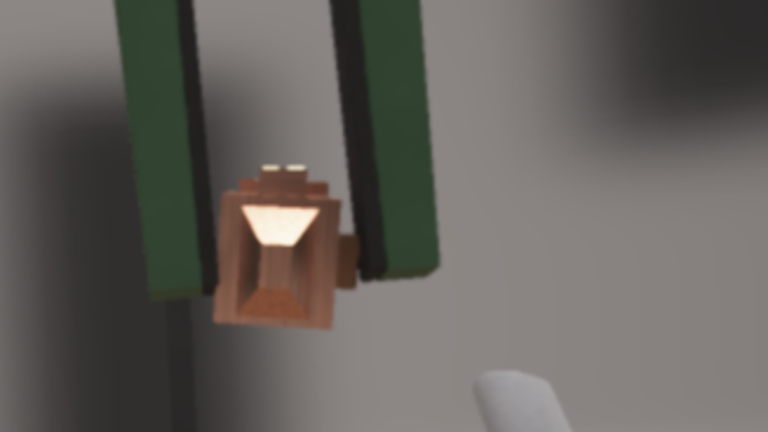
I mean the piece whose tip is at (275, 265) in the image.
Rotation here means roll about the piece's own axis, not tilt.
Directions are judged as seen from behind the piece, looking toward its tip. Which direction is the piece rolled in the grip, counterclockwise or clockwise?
counterclockwise
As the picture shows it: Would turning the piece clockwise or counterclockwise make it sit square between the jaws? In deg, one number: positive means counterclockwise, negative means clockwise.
+8
